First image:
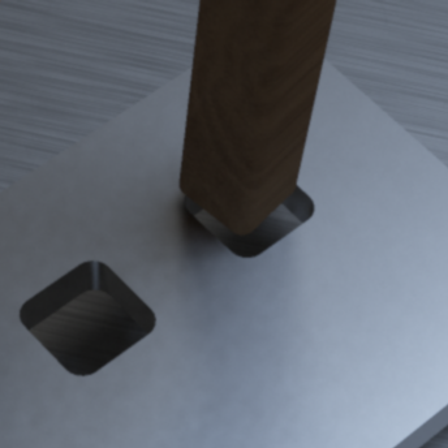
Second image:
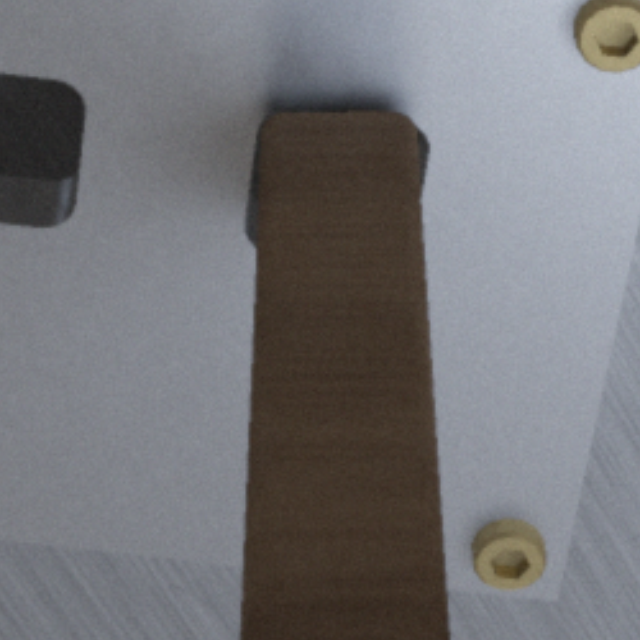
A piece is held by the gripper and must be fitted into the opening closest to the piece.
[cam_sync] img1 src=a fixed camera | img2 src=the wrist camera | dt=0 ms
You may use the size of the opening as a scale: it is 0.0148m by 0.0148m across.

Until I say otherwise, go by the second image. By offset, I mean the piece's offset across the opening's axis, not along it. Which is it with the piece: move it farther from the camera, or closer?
Move it farther from the camera, 2.5 mm.

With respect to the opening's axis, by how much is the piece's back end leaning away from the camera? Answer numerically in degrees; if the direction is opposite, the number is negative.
5

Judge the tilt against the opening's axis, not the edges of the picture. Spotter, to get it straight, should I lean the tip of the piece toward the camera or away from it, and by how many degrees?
Away from the camera, 5°

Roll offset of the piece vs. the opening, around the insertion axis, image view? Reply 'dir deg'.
ccw 8
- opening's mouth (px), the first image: [249, 203]
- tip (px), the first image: [237, 184]
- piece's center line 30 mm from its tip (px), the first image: [259, 53]
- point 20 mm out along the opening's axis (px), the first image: [255, 114]
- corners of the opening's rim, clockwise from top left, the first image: [175, 198], [253, 144], [323, 209], [245, 265]
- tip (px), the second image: [339, 175]
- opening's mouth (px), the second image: [336, 188]
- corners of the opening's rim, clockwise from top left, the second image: [260, 103], [434, 123], [409, 270], [240, 251]
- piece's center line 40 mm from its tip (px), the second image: [343, 539]
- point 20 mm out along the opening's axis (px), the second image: [338, 332]
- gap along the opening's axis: 2.0 mm
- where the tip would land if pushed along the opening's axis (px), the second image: [339, 162]
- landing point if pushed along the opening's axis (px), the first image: [237, 192]

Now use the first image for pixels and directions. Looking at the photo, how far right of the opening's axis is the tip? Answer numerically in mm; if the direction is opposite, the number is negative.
-1.8
